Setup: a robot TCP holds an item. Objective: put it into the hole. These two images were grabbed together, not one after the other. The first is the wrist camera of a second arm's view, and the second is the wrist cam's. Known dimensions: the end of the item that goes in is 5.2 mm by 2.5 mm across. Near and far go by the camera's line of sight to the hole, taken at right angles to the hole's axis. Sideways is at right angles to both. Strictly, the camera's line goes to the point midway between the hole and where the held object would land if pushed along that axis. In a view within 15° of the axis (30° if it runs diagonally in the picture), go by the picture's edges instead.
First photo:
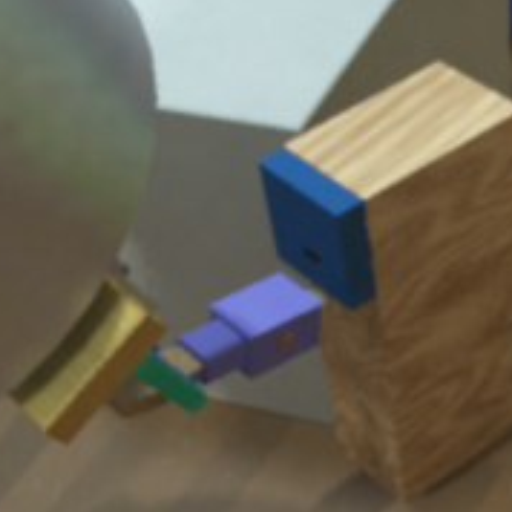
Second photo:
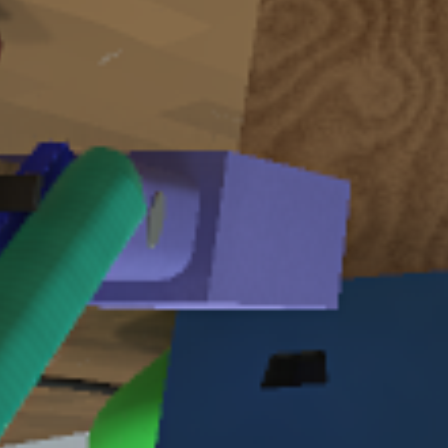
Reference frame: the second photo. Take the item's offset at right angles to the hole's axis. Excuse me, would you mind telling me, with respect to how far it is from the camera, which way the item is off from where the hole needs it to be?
Too far from the camera
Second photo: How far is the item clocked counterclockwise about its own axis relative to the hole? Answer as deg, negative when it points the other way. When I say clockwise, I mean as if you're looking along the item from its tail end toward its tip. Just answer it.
-4.8
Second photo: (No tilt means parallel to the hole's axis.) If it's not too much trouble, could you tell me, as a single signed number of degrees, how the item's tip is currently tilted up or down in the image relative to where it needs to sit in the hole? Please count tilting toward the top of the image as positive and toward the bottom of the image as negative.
+9.9°
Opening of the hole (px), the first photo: [312, 257]
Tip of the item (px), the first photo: [318, 299]
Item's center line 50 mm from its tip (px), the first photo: [113, 400]
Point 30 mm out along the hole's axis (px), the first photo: [188, 330]
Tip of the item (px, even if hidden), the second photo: [303, 249]
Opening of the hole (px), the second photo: [295, 368]
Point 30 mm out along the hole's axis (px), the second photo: [76, 298]
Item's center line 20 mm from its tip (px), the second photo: [157, 229]
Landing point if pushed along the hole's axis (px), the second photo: [306, 250]
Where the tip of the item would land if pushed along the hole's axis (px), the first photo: [320, 298]
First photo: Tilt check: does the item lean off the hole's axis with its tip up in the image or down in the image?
Down
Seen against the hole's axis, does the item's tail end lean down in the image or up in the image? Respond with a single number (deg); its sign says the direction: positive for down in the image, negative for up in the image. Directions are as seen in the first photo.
-4.2
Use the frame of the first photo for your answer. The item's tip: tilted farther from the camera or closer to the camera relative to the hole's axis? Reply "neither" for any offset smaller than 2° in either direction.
Farther
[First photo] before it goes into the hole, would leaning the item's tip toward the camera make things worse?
no
